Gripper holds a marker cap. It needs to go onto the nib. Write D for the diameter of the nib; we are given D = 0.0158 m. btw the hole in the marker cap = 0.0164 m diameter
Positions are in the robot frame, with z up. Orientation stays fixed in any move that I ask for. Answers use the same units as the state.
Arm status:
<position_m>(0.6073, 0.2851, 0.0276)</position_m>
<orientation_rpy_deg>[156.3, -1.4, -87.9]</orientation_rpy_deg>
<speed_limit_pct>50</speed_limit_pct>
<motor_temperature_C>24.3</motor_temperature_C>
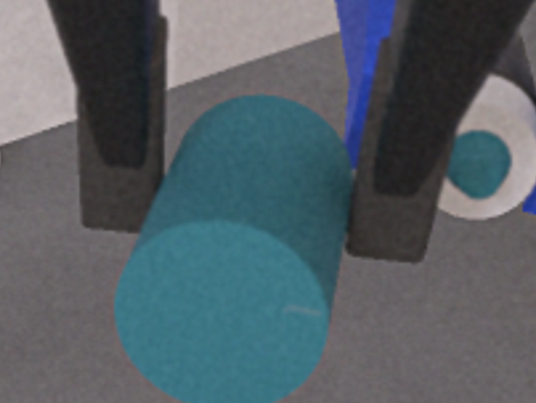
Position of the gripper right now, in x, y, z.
(0.6073, 0.2851, 0.0276)
